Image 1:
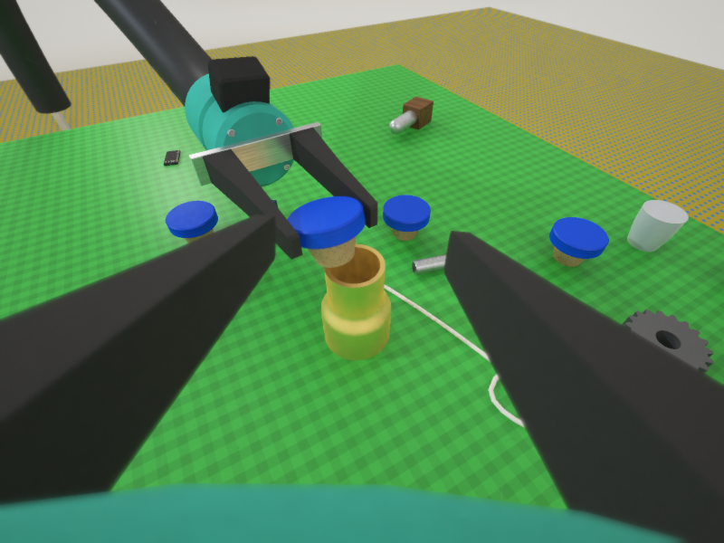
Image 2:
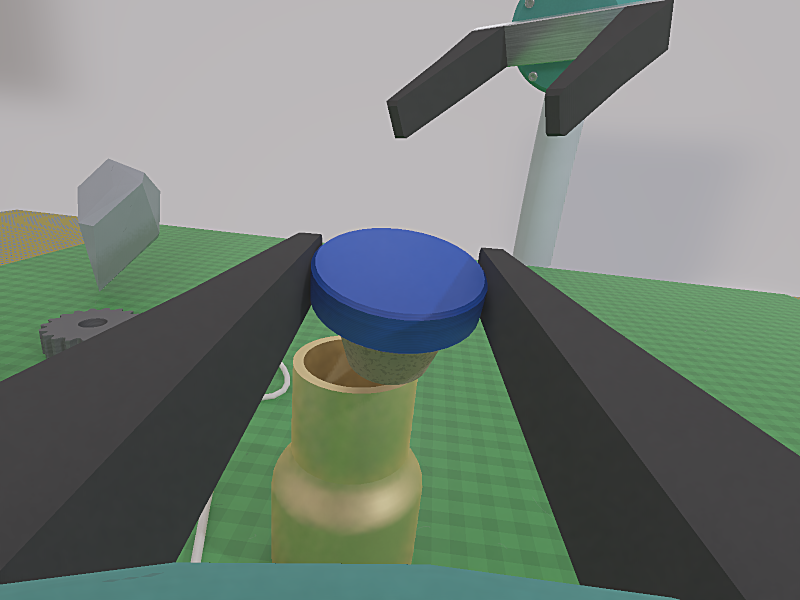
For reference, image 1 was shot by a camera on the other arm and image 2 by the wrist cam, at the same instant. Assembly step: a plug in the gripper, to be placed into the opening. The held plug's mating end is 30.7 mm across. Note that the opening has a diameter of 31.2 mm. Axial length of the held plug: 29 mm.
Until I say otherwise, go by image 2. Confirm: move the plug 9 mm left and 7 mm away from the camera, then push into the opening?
Not yet. Tilt the plug's top 15° away from the camera, pivoting on its leading end. Then make that move, and push it straight in.
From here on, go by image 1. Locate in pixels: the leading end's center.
(335, 256)
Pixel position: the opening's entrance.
(354, 264)
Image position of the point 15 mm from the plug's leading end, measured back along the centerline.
(329, 234)
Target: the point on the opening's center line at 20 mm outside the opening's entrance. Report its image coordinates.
(353, 239)
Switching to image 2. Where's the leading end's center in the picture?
(388, 355)
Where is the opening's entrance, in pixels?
(356, 360)
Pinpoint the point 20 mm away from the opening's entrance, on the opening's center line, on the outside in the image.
(361, 297)
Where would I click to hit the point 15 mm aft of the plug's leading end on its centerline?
(394, 311)
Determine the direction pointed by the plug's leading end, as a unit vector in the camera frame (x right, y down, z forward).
[-0.12, 0.83, 0.55]
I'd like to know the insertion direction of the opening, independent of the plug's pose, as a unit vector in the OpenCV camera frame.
[-0.10, 0.94, 0.32]
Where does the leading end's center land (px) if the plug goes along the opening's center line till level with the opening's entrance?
(386, 374)
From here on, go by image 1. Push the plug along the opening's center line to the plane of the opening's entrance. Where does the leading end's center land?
(335, 263)
